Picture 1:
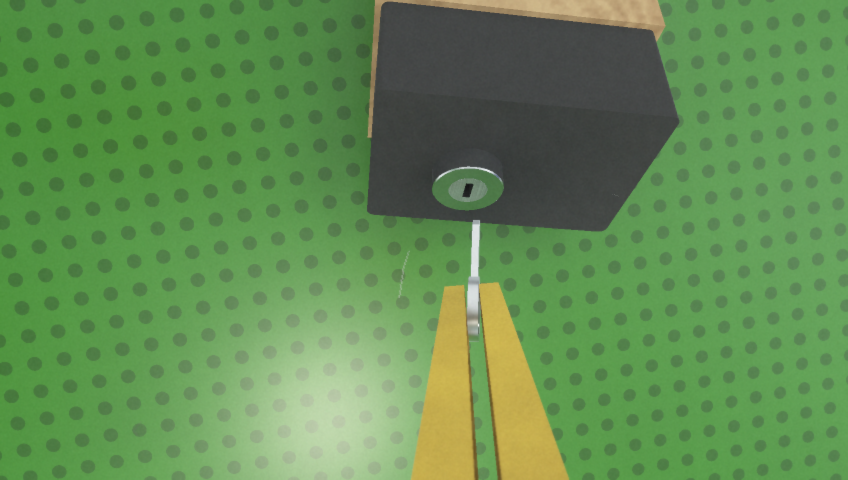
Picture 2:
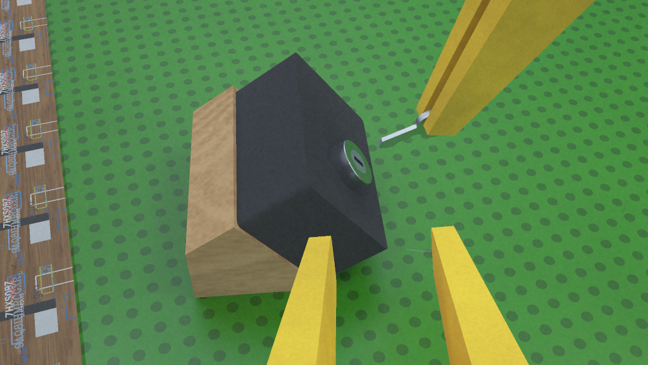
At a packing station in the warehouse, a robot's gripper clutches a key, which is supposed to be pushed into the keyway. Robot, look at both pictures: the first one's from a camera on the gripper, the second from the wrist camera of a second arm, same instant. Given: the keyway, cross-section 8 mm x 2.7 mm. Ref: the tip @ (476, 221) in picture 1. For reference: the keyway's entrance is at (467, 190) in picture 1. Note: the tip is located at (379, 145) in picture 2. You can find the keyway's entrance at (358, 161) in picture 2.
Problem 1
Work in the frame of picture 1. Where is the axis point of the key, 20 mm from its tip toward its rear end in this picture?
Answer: (474, 277)
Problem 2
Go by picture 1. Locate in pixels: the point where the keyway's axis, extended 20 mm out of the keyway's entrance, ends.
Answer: (469, 239)
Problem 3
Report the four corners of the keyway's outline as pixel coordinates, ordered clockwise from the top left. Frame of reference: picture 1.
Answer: (466, 183), (473, 183), (469, 197), (462, 196)
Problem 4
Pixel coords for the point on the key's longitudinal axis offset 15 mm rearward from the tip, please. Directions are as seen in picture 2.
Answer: (406, 134)
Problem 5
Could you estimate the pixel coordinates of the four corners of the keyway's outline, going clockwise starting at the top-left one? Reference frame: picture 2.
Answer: (353, 155), (362, 163), (363, 167), (354, 159)
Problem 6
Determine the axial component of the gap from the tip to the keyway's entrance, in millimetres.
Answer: 13.0 mm
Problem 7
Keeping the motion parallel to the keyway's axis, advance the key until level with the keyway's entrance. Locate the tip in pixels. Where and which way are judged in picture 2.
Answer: (357, 157)
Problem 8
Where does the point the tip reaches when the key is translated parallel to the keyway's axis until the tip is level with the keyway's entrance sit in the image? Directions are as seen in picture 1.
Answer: (475, 190)
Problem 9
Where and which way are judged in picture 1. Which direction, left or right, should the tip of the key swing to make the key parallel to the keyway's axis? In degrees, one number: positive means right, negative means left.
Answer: -3
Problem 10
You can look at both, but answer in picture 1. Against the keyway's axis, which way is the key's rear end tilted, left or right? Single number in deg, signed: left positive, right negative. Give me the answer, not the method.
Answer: 3
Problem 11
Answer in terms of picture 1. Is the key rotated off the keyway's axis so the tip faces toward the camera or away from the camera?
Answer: Toward
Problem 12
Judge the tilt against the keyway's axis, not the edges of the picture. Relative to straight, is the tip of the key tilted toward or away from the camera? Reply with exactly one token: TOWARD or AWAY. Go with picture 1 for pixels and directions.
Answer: TOWARD
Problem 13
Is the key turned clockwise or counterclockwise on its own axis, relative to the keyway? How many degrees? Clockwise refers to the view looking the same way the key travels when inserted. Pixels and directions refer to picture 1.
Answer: Counterclockwise, 13°
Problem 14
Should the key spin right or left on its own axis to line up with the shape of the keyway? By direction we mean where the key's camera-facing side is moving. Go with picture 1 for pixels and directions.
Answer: Right
